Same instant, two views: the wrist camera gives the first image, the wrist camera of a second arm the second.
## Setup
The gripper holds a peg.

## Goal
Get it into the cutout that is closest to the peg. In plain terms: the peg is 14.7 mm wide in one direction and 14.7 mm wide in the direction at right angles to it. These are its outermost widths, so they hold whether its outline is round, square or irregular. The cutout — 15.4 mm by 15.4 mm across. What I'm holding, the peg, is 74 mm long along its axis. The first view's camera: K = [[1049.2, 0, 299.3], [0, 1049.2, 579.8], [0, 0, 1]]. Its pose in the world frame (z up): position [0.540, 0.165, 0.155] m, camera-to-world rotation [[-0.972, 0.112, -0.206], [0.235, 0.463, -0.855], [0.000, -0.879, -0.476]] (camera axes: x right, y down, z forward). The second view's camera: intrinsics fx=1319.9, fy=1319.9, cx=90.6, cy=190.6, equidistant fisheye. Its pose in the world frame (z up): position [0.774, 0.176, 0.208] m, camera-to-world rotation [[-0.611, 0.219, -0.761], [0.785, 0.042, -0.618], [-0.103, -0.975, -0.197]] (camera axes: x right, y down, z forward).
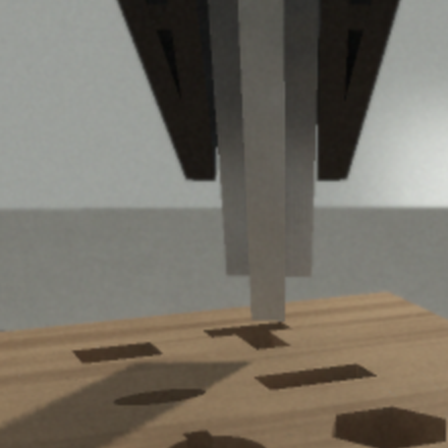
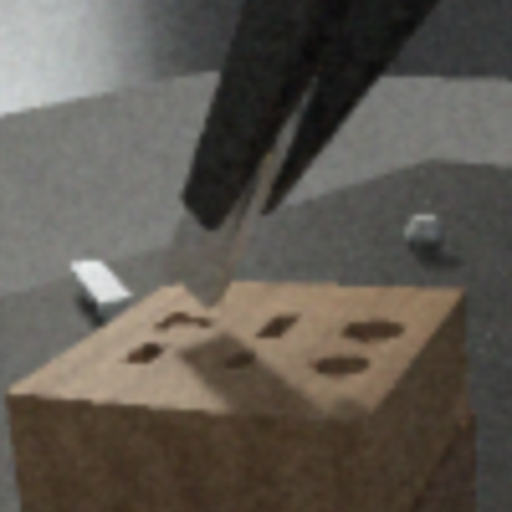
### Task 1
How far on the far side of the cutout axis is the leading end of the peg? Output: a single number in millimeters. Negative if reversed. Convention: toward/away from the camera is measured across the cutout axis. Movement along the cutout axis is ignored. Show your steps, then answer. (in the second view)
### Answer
The second view: bottom at [195, 288], cutout at [188, 321]
The first view: bottom at [268, 288], cutout at [257, 336]
Let g be the gap along the axis, d the offset away from the second view's camera, and s the offset to the right in the second view
s ≈ 2.7 mm
In the second view it looks 8.4 mm out along the axis: 0.95 g + 0.3 d = 8.4
In the first view it looks 2.1 mm across the axis (right is positive): 0.69 d + 0.72 s = 2.1
Solving: g = 8.8 mm, d = 0.2 mm
=> +0.2
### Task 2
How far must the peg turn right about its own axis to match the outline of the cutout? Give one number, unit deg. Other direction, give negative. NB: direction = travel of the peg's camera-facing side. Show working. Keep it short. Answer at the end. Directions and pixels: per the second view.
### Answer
Across its bottom, its midline runs from [178, 270] to [213, 306]
Matched to the cutout, that would run from [171, 274] to [219, 302]
So it's rolled about 23° left
=> +23
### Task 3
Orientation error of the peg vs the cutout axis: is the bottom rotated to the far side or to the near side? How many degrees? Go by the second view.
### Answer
25° to the far side
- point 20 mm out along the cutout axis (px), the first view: [255, 218]
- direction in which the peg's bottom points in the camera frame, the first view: [-0.01, 0.48, 0.88]
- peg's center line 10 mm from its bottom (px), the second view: [207, 260]
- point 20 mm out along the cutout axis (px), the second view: [181, 248]
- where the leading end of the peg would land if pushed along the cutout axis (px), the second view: [198, 320]
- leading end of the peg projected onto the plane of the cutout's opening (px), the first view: [269, 339]
